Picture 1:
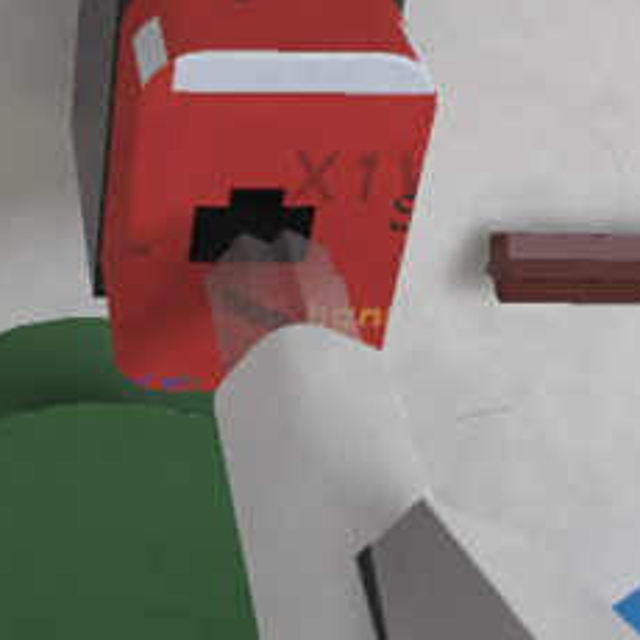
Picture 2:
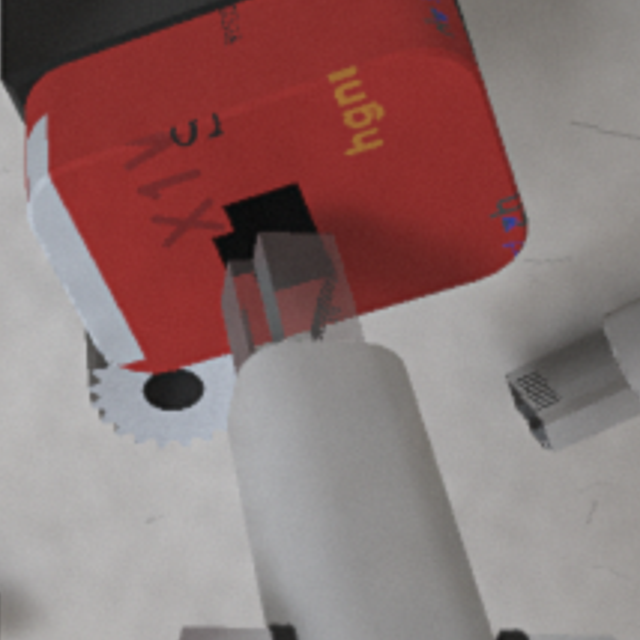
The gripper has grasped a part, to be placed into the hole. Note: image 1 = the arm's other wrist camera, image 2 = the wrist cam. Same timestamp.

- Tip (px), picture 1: [272, 275]
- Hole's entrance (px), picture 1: [251, 234]
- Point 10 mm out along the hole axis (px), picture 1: [268, 297]
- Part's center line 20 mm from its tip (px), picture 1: [311, 424]
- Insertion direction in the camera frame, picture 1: [0.00, -0.58, 0.82]
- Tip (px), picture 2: [284, 281]
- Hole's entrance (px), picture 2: [279, 240]
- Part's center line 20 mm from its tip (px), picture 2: [325, 440]
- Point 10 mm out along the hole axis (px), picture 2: [293, 312]
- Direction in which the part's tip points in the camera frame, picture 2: [-0.01, -0.61, 0.79]
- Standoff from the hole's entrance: 6.7 mm
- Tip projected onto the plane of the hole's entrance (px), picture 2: [275, 233]
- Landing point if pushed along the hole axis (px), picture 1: [260, 234]
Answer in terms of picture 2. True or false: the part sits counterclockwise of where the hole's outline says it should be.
False.
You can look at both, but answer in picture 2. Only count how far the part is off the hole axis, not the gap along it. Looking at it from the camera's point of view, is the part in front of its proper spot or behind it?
front
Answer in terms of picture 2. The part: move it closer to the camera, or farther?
Farther
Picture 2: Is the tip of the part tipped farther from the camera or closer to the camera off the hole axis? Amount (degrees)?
1° farther
